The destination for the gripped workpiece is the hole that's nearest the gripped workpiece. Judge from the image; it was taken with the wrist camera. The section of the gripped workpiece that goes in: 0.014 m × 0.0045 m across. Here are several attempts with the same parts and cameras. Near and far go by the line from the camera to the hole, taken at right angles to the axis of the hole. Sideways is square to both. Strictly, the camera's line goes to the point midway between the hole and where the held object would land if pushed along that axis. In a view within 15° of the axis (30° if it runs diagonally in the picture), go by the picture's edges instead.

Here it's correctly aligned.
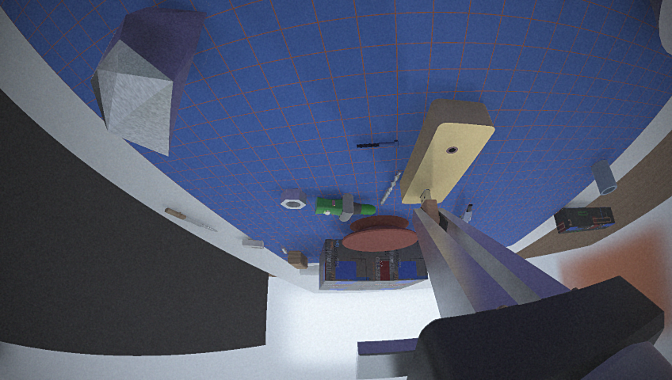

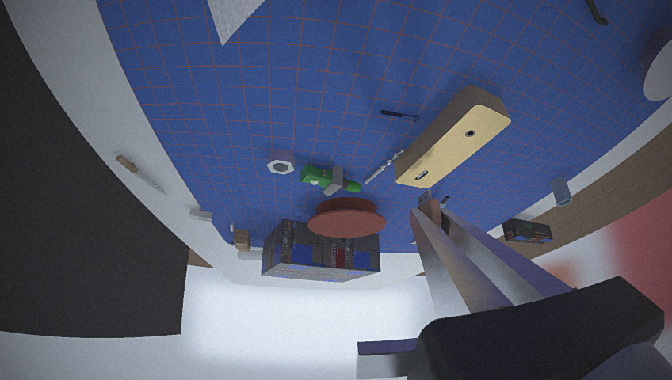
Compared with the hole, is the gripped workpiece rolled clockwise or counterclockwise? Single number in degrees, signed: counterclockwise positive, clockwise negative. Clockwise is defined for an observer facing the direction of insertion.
0
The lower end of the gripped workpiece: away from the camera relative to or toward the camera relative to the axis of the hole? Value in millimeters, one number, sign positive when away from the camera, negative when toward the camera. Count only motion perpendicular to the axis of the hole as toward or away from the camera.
-0.2
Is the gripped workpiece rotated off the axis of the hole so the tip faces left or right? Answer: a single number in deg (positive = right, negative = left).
0
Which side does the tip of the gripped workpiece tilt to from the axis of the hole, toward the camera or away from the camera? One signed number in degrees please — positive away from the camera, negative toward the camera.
0
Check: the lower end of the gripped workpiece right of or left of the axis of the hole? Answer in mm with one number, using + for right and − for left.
-0.2
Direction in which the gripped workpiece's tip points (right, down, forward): [0.00, -0.89, 0.45]

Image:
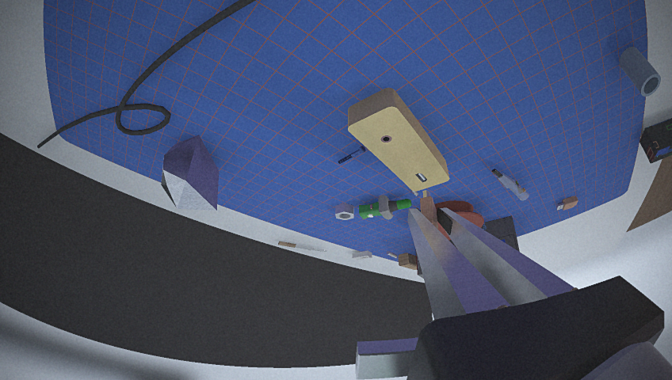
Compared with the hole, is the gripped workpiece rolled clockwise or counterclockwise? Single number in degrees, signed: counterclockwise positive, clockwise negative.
-10
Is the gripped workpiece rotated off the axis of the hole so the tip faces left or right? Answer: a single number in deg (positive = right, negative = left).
2
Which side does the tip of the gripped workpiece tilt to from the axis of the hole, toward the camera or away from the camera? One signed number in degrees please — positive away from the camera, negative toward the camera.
13
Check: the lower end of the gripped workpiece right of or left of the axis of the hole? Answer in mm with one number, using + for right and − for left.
2.5
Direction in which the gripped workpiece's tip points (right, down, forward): [0.14, -0.75, 0.65]

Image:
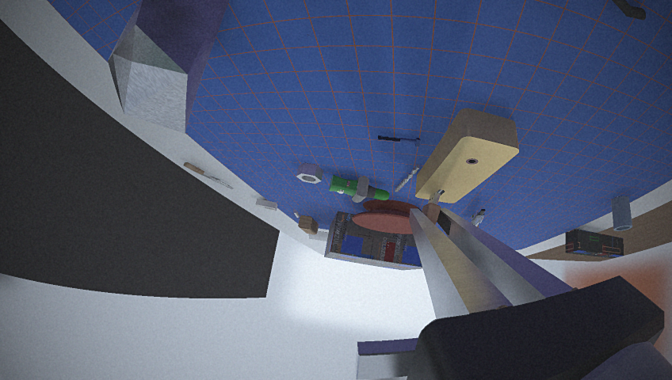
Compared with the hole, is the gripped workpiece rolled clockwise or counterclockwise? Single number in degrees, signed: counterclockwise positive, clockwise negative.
0
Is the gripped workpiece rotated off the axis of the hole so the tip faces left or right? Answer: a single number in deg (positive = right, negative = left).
13
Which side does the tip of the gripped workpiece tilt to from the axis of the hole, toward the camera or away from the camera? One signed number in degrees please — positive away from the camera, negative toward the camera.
-5
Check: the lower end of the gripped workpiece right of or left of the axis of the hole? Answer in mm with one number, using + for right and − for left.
-2.8
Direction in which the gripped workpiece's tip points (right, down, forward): [0.36, -0.92, 0.14]

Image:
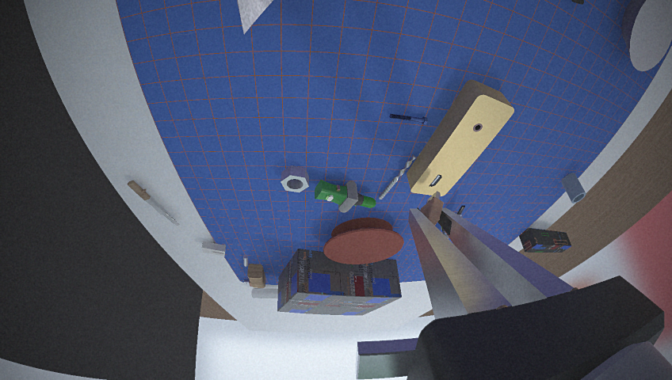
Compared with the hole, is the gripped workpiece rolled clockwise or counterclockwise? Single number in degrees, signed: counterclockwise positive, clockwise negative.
-2
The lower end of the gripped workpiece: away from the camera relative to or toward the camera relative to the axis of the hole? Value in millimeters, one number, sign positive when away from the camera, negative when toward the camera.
2.5
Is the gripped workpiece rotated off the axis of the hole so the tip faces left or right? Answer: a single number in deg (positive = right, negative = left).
25
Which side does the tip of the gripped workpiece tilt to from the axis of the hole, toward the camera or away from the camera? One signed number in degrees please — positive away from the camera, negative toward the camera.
14
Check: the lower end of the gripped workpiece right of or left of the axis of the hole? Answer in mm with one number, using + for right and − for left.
-4.7
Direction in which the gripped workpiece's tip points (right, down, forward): [0.43, -0.72, 0.55]

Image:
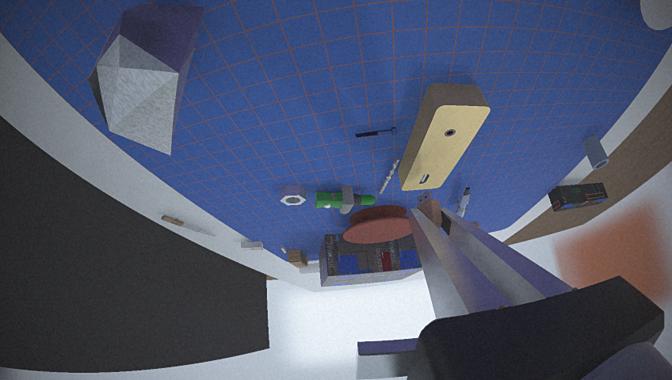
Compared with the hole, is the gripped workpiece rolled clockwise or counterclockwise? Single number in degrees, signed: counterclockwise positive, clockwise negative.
-23
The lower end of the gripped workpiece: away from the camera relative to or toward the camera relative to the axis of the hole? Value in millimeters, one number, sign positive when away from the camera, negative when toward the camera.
1.5
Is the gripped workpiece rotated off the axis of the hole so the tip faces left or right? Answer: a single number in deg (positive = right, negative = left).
4
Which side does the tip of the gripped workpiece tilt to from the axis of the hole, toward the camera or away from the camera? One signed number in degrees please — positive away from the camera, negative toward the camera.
2
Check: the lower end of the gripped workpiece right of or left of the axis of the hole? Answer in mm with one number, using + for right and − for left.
-2.6
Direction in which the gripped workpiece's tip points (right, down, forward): [0.00, -0.89, 0.45]

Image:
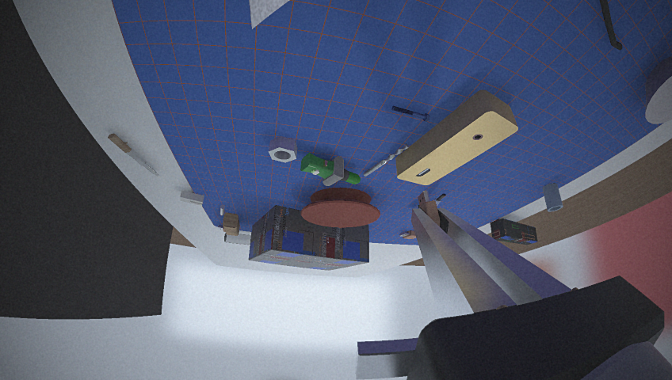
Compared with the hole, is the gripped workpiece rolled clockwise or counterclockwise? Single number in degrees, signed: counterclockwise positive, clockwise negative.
24
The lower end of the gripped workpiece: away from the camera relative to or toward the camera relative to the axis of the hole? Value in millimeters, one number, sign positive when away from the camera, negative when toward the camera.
-4.1
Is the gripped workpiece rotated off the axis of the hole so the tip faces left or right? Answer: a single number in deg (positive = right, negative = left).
-7
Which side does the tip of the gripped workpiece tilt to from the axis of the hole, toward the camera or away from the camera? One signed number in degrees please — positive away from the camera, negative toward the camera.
-7
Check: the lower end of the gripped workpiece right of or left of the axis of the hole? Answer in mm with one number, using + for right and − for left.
-2.4
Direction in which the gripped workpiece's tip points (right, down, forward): [-0.13, -0.93, 0.34]

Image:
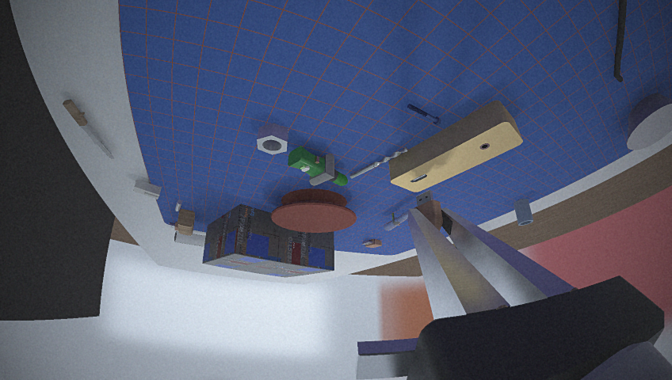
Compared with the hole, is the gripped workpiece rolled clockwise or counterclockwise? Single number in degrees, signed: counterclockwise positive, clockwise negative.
5
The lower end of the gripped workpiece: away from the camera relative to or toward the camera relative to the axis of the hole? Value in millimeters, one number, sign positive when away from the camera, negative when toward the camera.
3.6
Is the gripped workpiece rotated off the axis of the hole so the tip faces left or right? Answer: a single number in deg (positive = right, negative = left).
0
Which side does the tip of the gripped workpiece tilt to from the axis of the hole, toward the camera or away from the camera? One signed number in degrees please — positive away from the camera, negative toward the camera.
0
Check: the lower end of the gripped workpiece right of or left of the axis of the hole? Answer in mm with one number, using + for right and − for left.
2.4
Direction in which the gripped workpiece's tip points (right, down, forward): [-0.01, -0.91, 0.43]
